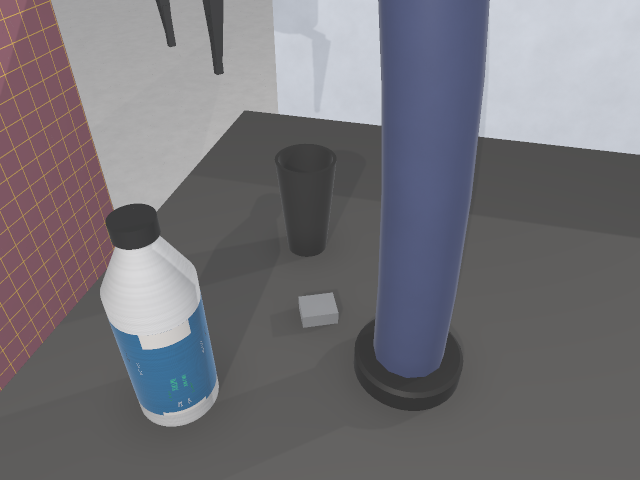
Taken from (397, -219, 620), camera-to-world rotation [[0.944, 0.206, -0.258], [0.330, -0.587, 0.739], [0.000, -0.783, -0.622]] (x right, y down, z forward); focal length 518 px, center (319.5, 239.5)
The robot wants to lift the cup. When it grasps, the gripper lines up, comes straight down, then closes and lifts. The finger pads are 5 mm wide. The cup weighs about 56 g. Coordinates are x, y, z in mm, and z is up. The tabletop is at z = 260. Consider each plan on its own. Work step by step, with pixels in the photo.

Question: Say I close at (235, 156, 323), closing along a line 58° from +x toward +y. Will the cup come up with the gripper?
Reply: Open fingertips: (250, 236) and (327, 201)
Their height above the table: 63 mm
Way in: a finger hits the cup at (330, 164).
Answer: No

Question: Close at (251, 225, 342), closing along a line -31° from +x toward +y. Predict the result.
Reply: Open fingertips: (300, 152) and (358, 188)
Their height above the table: 82 mm
Way in: clear.
The fingers overlap it by 26 mm from their tips.
They only catch its edge, so the first finger pushes it aside.
Answer: A finger catches its edge, and pushes it aside.

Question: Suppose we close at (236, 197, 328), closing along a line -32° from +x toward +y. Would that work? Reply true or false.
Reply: Open fingertips: (280, 173) and (334, 212)
Their height above the table: 68 mm
Way in: clear.
The fingers overlap it by 40 mm from their tips.
Width at the pads: 59 mm
Once gripped, the pads press on it head-on.
Weight: about 56 g
Center of mass: (306, 204), 0 mm horizontally from the middle of where it's gripped
The pads can hold that.
Answer: true

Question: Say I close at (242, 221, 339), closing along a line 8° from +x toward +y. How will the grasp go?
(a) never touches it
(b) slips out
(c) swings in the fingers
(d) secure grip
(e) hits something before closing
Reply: Open fingertips: (276, 167) and (363, 176)
Their height above the table: 79 mm
Way in: clear.
The fingers overlap it by 29 mm from their tips.
They meet a corner or a slope.
That's too steep for friction to hold.
Answer: b

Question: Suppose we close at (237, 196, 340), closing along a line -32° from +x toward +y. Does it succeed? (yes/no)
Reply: Open fingertips: (279, 164) and (335, 203)
Their height above the table: 80 mm
Way in: clear.
The fingers overlap it by 27 mm from their tips.
Width at the pads: 59 mm
Once gripped, the pads press on it head-on.
Weight: about 56 g
Center of mass: (306, 204), 1 mm horizontally from the middle of where it's gripped
The pads can hold that.
Answer: yes
